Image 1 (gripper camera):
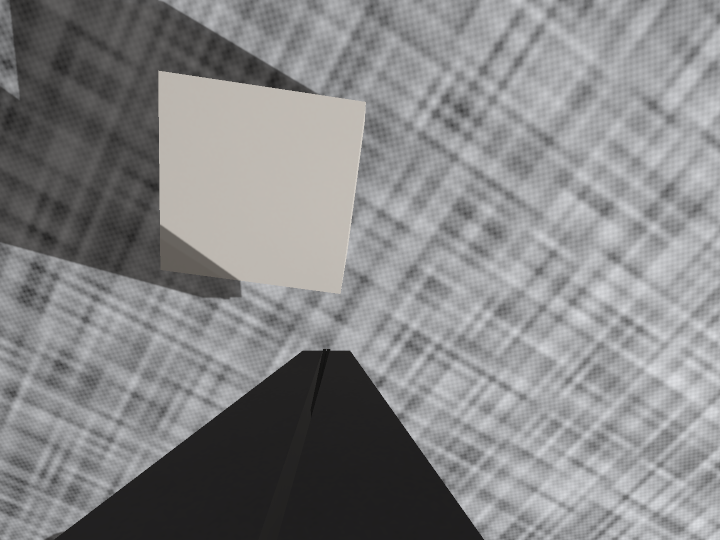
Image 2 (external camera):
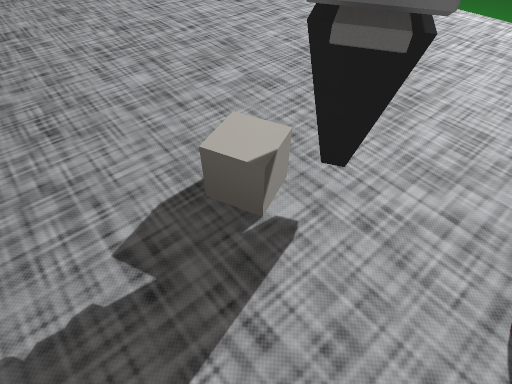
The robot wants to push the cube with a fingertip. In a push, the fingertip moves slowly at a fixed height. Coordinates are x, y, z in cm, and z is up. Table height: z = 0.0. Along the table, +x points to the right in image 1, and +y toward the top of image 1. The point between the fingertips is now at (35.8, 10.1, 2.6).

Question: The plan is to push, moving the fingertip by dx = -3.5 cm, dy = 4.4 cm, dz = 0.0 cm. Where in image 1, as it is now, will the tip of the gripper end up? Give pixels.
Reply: (176, 208)

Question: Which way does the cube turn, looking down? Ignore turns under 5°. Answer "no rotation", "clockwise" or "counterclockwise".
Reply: clockwise

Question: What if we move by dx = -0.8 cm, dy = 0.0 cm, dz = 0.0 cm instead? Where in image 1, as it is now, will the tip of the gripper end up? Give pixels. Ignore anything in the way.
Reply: (298, 370)
